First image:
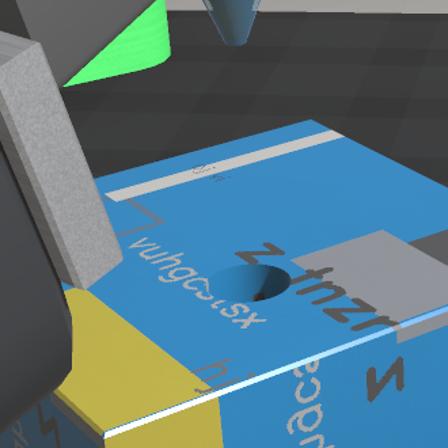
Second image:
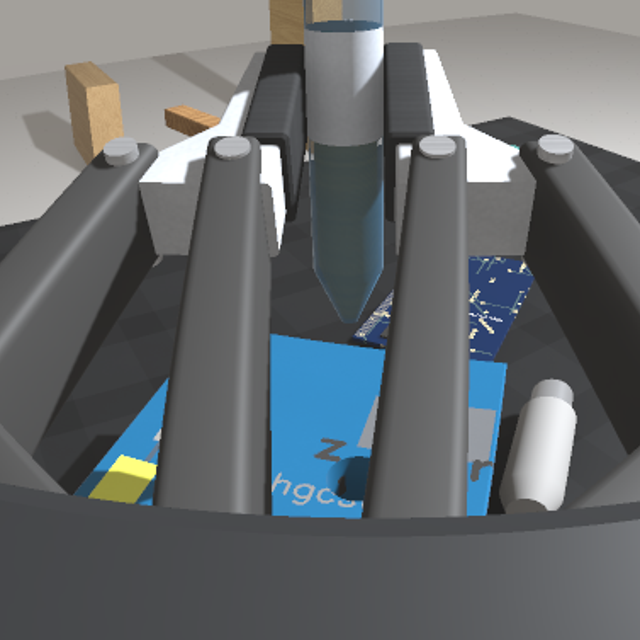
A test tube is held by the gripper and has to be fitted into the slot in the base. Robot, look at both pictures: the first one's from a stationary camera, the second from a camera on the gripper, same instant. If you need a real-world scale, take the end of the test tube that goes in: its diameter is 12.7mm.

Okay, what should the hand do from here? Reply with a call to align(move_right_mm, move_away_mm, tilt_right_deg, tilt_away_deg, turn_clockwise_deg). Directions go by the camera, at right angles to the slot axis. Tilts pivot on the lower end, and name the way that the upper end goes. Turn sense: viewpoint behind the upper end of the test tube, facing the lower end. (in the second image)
align(1.2, -2.9, 0, 0, 0)
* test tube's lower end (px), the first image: (235, 42)
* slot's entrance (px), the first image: (248, 282)
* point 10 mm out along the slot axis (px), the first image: (243, 227)
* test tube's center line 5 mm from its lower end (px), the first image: (233, 10)
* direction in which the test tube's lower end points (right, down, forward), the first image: [0.02, 0.88, 0.47]
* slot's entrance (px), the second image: (358, 478)
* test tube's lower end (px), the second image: (349, 319)
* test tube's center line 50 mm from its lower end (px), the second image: (344, 55)
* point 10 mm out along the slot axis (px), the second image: (358, 445)
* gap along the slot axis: 39.9 mm
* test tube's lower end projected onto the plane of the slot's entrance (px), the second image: (352, 469)
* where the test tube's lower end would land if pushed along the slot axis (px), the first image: (255, 274)
